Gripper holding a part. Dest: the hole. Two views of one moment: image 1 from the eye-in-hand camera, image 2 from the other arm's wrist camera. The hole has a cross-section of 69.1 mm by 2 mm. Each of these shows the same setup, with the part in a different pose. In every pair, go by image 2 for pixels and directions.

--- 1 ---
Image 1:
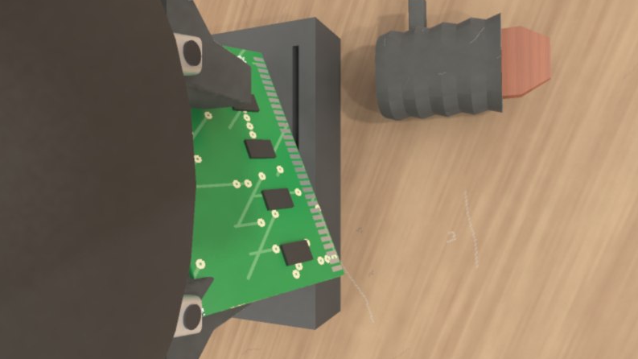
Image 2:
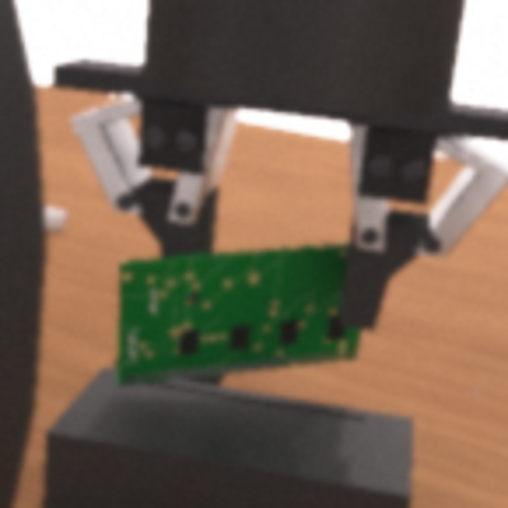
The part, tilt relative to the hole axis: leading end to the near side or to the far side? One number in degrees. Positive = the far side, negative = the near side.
21
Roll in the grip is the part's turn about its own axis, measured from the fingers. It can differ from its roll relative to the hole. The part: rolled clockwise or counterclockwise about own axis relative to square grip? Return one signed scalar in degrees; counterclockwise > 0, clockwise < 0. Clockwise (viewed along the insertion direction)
25
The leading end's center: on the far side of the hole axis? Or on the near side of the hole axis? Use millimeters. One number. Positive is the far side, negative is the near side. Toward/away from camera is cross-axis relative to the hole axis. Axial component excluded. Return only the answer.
4.1
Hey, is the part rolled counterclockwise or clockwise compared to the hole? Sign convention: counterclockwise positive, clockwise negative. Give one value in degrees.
26
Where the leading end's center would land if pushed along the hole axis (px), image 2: (238, 392)
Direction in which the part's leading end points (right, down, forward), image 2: [-0.08, 0.80, 0.59]

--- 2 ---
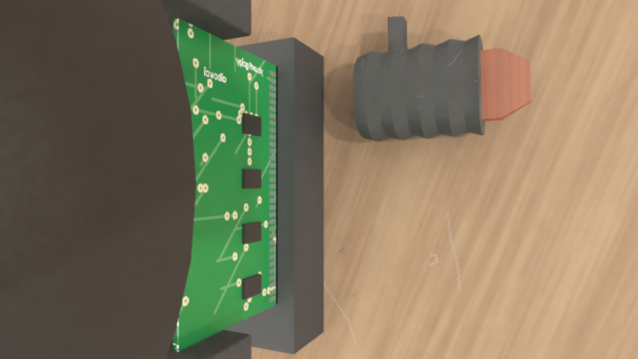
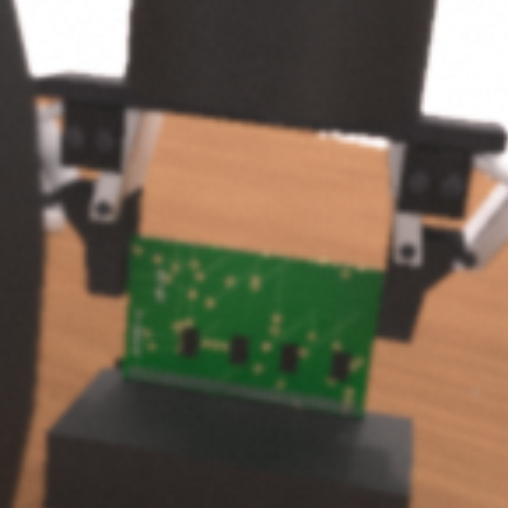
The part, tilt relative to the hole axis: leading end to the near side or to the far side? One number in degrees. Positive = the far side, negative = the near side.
0
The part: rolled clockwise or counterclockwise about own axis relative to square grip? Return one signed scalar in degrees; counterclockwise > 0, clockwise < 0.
0
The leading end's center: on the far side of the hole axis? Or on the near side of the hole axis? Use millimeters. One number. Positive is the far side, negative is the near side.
0.0
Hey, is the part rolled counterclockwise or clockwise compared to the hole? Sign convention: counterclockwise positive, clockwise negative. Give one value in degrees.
0
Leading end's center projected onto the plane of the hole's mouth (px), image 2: (240, 398)
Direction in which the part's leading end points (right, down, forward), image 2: [-0.10, 0.96, 0.26]

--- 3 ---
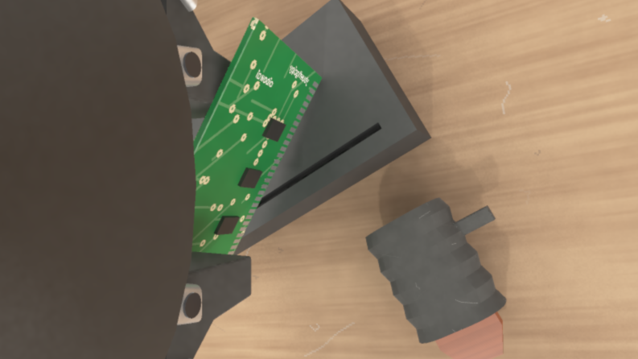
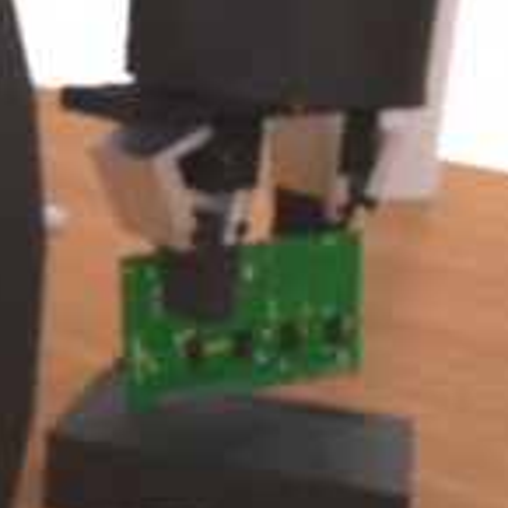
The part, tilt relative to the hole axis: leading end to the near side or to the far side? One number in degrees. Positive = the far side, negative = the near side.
-1
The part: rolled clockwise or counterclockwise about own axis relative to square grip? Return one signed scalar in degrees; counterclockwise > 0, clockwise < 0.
-28
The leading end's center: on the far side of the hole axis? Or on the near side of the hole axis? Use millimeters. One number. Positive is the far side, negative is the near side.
-2.9
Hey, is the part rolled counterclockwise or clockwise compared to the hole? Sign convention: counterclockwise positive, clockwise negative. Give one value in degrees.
33
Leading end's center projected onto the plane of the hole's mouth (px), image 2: (245, 403)
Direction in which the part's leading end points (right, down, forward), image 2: [0.01, 0.97, 0.24]

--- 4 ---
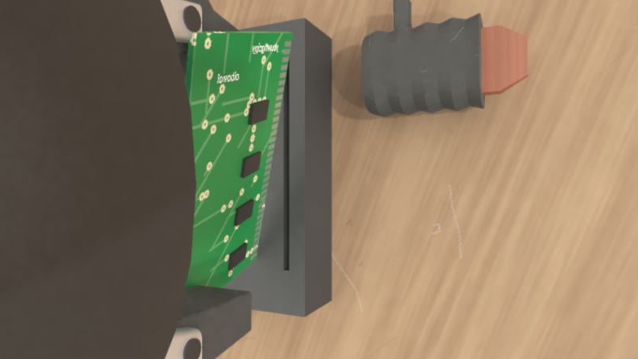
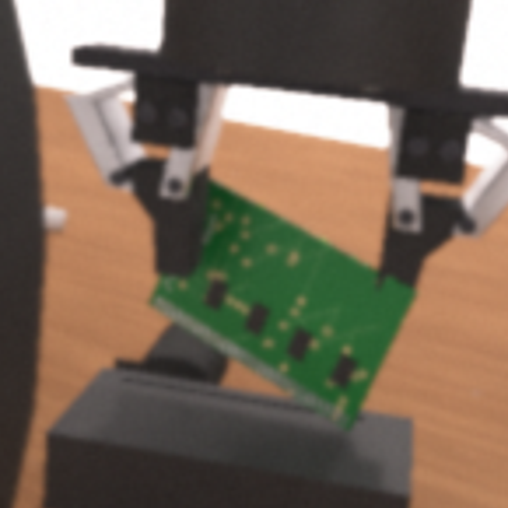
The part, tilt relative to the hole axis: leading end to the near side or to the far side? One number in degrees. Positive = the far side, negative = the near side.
1
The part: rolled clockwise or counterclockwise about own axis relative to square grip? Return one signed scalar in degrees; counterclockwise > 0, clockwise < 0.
-19
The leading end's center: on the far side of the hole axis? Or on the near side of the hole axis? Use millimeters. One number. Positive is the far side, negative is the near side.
0.1
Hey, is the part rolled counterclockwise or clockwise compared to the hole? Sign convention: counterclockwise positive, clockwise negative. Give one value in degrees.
-19
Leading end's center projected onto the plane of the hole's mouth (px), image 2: (240, 398)
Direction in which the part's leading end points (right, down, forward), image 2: [-0.38, 0.88, 0.28]

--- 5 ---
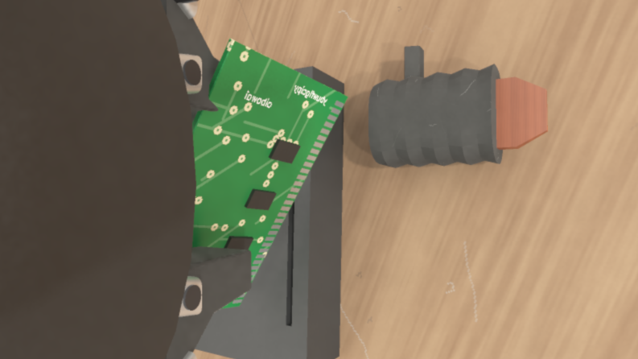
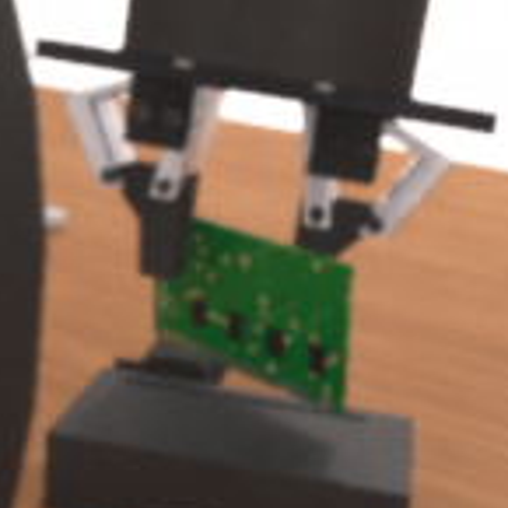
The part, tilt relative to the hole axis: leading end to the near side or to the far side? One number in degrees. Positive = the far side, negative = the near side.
6
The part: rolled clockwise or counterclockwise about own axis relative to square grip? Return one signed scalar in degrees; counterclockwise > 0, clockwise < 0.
-30
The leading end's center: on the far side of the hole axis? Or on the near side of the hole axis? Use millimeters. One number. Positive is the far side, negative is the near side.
3.2
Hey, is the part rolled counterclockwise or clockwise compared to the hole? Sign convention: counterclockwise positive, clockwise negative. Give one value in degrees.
-30
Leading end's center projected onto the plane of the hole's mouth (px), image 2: (240, 394)
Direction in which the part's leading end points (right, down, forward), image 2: [-0.02, 0.93, 0.36]

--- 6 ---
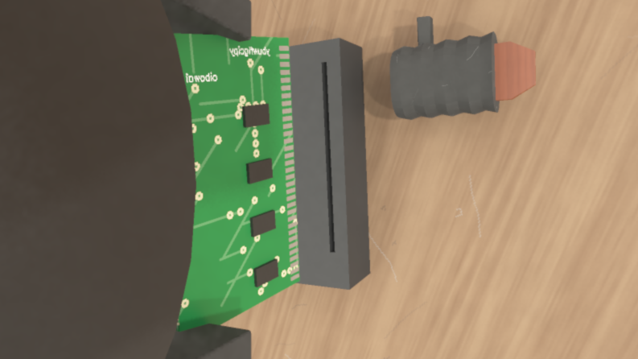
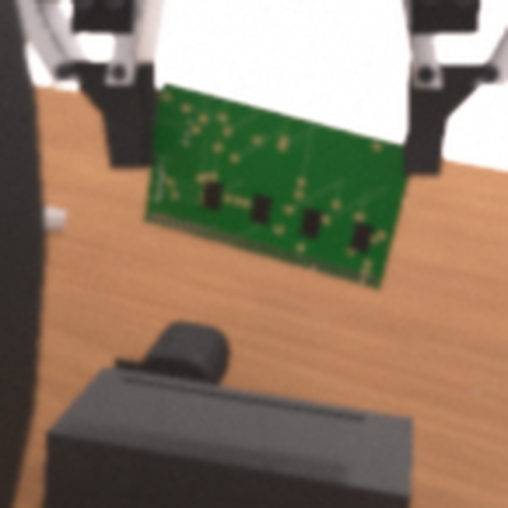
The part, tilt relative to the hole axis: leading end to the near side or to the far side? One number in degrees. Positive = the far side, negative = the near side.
13
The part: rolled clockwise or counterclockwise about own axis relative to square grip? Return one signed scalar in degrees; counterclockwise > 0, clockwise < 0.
-7
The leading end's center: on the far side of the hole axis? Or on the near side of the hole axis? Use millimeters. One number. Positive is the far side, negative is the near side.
7.8
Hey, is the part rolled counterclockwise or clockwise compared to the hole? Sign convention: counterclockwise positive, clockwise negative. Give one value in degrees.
-5
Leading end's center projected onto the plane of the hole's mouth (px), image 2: (245, 387)
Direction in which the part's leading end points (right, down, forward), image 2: [-0.16, 0.87, 0.47]
